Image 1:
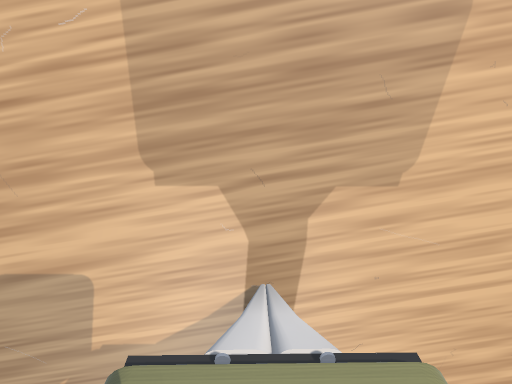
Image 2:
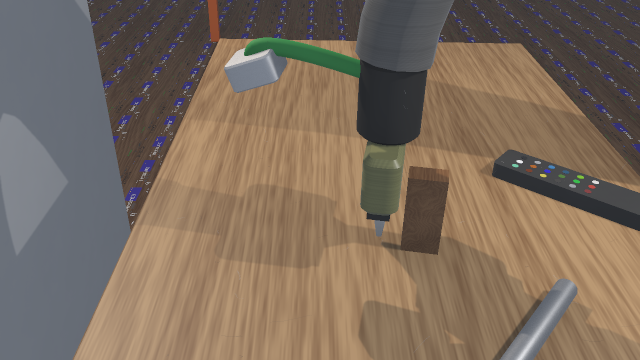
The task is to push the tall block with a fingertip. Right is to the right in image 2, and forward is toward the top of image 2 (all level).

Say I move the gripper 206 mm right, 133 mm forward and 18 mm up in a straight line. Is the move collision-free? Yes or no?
No
